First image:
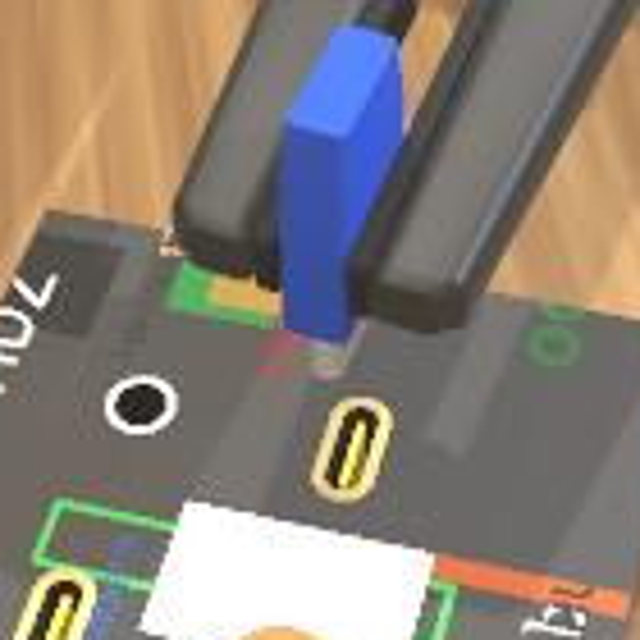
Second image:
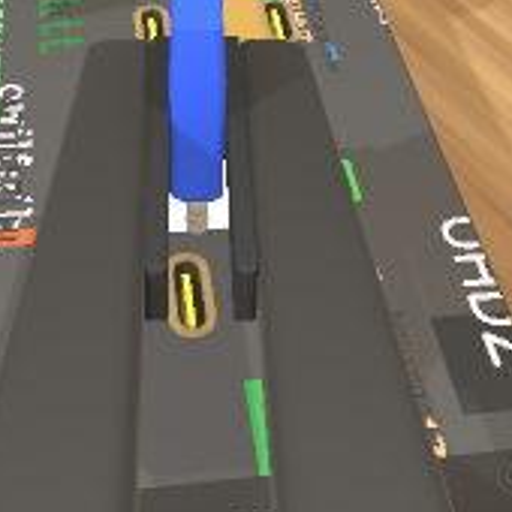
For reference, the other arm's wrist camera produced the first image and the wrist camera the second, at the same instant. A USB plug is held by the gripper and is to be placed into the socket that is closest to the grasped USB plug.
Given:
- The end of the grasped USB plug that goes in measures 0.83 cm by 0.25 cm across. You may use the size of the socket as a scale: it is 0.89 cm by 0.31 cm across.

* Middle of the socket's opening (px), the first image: [352, 448]
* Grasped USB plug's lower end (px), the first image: [342, 341]
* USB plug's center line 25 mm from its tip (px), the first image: [342, 112]
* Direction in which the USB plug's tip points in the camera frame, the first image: [0.00, 0.61, 0.79]
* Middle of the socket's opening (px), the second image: [189, 293]
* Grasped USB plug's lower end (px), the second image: [196, 202]
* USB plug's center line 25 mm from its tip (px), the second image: [197, 18]
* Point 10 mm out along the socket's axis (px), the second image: [190, 233]
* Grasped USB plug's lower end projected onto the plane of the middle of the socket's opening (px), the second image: [194, 291]
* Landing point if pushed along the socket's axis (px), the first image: [344, 448]
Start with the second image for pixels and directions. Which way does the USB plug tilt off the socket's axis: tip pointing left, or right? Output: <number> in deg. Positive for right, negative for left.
1
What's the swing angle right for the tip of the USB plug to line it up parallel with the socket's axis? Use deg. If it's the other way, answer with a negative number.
-1
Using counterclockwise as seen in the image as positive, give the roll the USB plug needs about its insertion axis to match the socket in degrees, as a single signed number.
6
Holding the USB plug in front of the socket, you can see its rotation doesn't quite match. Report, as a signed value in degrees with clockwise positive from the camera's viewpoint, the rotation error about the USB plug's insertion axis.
+6 degrees
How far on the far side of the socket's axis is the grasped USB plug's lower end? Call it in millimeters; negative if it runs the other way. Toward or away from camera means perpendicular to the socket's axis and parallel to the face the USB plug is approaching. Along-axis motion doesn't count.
0.3
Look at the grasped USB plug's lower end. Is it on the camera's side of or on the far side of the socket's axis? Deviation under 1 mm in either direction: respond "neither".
neither
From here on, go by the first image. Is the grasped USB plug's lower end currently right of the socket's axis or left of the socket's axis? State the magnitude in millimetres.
Left, 0.7 mm
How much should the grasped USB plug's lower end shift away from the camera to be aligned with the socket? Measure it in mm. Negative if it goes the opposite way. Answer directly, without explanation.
0.0
